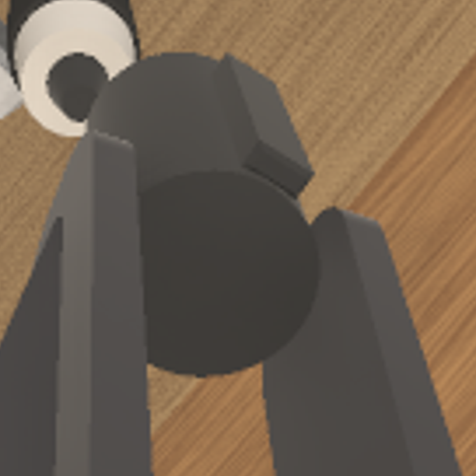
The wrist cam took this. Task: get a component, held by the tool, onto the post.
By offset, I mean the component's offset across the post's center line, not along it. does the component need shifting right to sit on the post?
no
